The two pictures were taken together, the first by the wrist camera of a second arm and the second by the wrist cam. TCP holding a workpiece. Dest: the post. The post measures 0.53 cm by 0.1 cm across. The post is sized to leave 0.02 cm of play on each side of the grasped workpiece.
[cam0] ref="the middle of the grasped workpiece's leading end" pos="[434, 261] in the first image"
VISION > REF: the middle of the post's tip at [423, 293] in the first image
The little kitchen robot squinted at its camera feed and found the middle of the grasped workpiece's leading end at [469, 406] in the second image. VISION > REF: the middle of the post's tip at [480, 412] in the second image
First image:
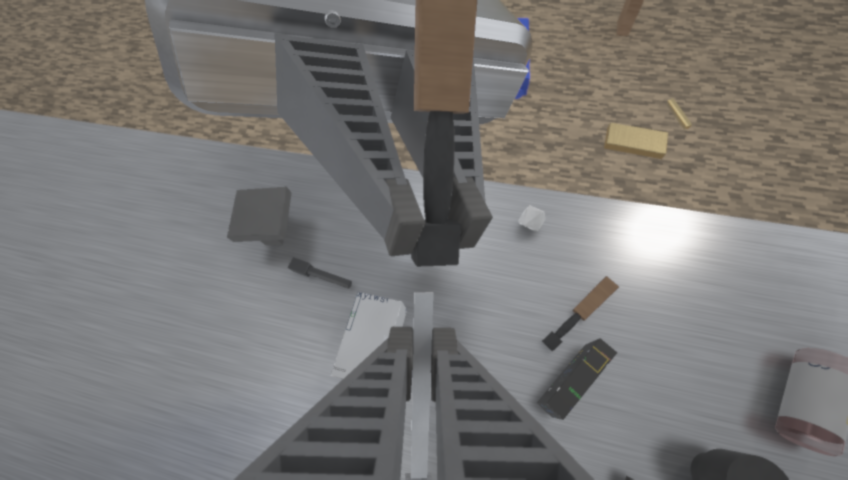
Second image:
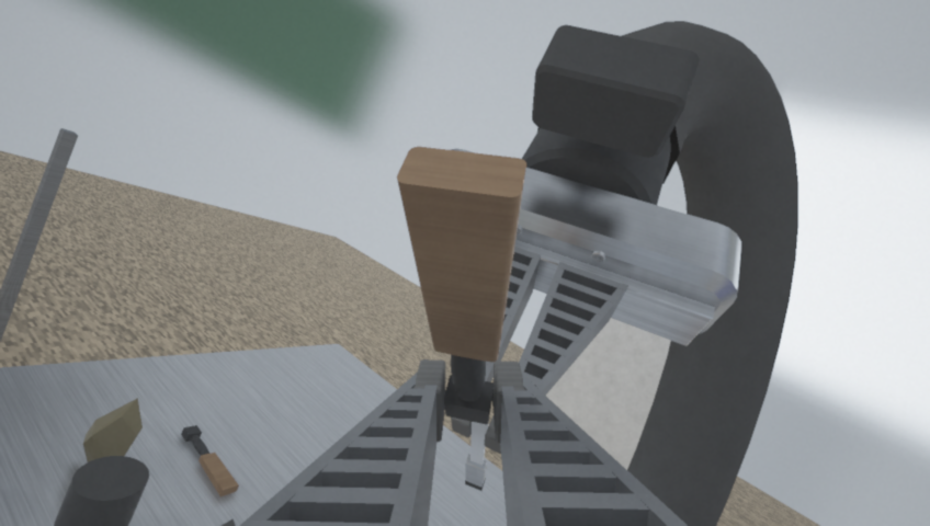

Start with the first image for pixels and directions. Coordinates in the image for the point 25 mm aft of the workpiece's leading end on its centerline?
[438, 171]
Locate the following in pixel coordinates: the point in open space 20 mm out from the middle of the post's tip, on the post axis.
[425, 222]
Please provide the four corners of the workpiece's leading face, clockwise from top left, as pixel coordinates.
[410, 258], [450, 257], [459, 265], [416, 267]
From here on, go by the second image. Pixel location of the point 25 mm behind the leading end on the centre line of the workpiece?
[468, 371]
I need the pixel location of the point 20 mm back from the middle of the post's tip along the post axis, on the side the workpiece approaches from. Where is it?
[483, 387]
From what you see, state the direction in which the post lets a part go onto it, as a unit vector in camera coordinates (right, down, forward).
[0.00, 0.61, 0.79]
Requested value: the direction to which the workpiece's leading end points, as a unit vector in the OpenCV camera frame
[0.02, 0.61, 0.79]
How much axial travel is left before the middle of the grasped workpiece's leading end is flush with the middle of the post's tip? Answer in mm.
8.4 mm
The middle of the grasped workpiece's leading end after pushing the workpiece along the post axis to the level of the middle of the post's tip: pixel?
[469, 416]
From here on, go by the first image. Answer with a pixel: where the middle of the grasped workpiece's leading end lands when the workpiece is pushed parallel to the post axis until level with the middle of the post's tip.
[433, 289]
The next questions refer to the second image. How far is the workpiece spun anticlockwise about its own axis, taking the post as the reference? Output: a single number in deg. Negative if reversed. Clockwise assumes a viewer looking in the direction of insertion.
8
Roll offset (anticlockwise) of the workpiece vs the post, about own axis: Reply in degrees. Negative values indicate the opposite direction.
8
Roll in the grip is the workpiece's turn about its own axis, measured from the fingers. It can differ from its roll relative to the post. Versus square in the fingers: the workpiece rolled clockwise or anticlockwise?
clockwise
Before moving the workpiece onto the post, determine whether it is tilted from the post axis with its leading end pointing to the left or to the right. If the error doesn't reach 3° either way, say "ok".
ok
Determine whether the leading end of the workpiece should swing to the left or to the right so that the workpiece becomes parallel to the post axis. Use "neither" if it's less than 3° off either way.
neither
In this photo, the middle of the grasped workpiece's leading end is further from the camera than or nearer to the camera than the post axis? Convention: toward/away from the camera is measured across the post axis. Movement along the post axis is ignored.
nearer
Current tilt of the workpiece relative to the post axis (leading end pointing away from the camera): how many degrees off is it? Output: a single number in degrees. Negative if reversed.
0
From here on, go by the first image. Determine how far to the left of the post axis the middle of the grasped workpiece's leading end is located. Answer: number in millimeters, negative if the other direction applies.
-2.7
